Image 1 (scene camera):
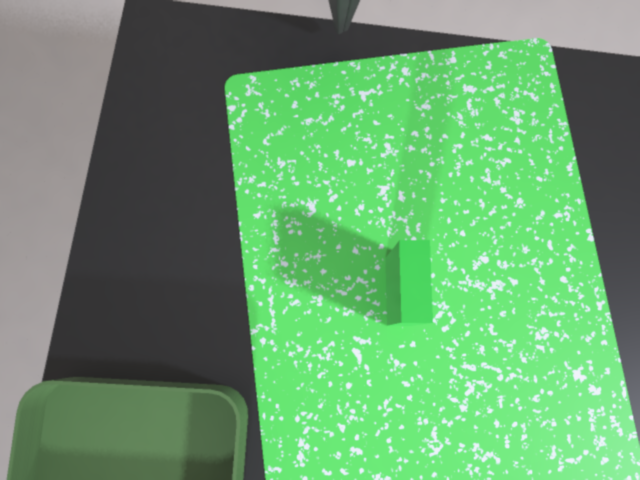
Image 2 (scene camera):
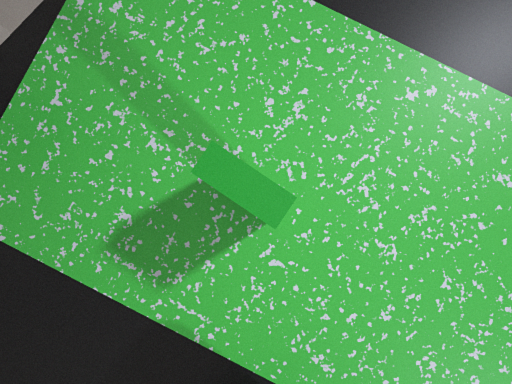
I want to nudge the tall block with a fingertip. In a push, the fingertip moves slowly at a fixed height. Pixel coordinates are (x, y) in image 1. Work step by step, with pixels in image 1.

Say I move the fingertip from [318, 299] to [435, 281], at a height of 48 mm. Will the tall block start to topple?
Center of mass: [406, 286]
The push is 48 mm up, and the edge of the base is 9 mm past the center of mass.
Tipping takes table friction over about 0.2, and most tables have more.
Answer: Yes
